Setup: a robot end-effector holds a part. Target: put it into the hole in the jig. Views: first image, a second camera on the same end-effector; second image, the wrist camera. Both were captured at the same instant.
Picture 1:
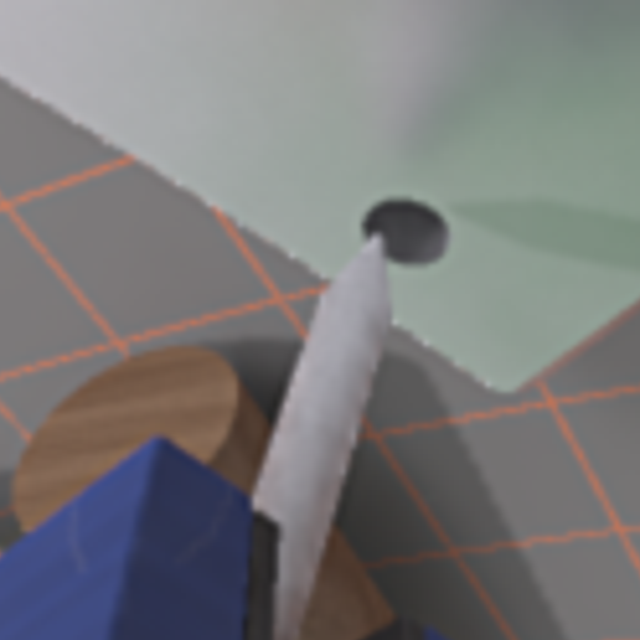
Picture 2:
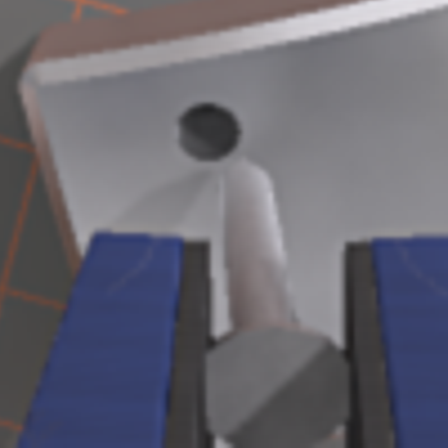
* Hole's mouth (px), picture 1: (406, 232)
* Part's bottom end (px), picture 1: (378, 238)
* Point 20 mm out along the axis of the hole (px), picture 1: (343, 439)
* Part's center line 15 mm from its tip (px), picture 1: (327, 397)
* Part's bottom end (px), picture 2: (241, 160)
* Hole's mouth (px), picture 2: (207, 132)
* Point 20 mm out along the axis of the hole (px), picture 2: (213, 211)
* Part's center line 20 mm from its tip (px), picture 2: (252, 246)
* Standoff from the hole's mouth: 4.5 mm
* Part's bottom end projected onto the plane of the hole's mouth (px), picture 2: (239, 144)
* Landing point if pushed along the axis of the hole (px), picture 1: (391, 197)

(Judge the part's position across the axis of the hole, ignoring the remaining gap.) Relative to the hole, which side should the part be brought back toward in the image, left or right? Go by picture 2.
Left

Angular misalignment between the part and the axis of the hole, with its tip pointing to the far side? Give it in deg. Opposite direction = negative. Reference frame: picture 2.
0

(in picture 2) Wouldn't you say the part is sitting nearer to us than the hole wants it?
No

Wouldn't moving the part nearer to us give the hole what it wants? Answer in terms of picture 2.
Yes

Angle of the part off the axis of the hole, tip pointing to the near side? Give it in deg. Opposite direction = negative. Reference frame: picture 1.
0

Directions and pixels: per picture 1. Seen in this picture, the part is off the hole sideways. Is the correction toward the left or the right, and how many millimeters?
Toward the right, 1.7 mm

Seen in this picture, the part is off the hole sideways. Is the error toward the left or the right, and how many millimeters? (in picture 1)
Toward the left, 1.7 mm
